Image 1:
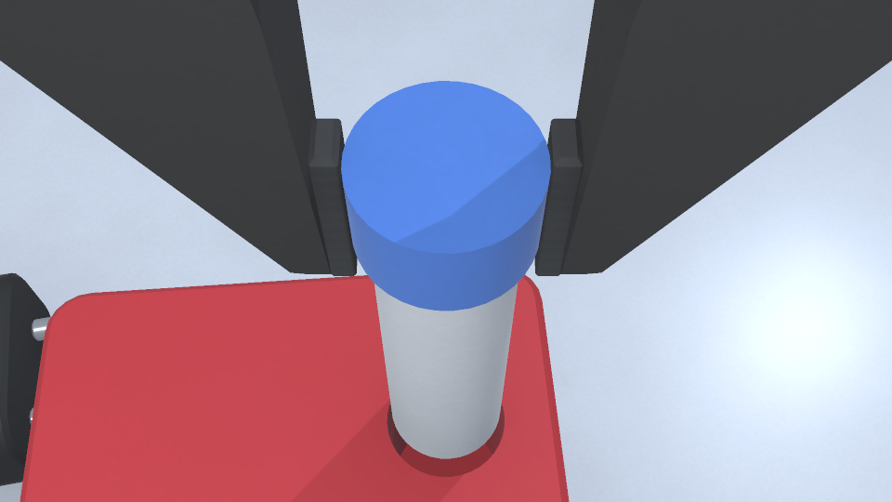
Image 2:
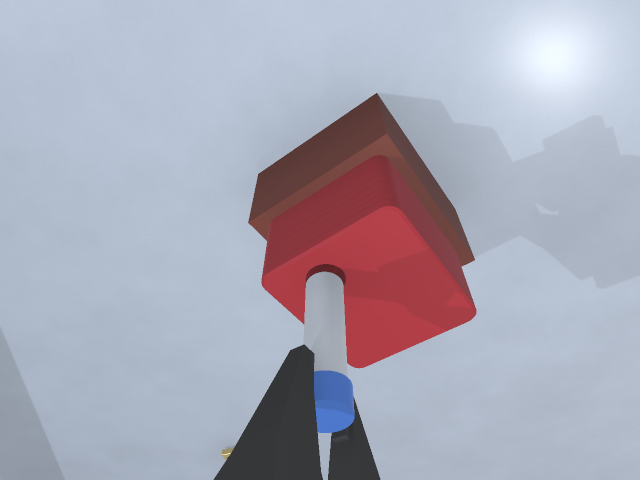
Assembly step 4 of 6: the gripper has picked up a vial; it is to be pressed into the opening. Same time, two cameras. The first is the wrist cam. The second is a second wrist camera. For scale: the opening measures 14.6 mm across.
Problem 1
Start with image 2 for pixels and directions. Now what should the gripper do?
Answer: It's lined up and straight, so push it straight in.
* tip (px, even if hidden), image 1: [445, 408]
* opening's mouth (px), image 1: [445, 419]
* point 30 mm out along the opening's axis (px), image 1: [444, 312]
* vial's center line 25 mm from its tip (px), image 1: [445, 319]
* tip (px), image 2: [324, 284]
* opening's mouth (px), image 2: [325, 279]
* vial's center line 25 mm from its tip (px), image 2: [324, 338]
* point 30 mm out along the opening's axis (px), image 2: [326, 345]
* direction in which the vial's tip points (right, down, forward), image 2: [0.00, -0.62, 0.79]
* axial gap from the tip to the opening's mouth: 2.2 mm
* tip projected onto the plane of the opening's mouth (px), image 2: [324, 280]
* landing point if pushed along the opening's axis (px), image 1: [446, 414]
